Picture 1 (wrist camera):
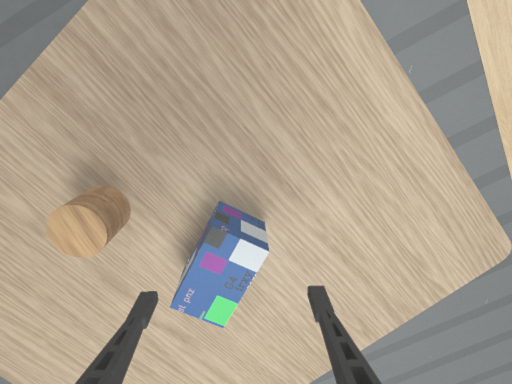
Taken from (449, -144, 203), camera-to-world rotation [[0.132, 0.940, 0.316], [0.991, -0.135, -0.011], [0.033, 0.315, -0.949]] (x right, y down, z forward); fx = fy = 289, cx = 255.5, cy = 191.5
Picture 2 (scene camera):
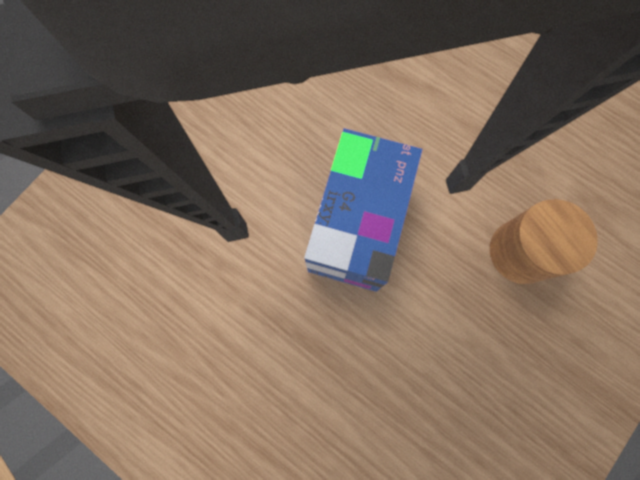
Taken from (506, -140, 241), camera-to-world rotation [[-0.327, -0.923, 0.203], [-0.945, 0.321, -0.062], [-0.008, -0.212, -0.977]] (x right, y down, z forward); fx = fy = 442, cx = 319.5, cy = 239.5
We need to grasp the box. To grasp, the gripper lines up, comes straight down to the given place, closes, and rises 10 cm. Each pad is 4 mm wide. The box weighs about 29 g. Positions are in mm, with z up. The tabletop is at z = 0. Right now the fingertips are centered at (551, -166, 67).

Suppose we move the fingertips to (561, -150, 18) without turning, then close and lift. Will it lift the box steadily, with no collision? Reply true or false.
false

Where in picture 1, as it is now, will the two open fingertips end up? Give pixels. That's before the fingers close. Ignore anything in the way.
(203, 259) and (316, 255)

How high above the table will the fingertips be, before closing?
18 mm

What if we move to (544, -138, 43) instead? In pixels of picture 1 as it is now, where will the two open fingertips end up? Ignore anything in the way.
(210, 255) and (342, 250)

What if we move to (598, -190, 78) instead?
(130, 382) and (275, 376)
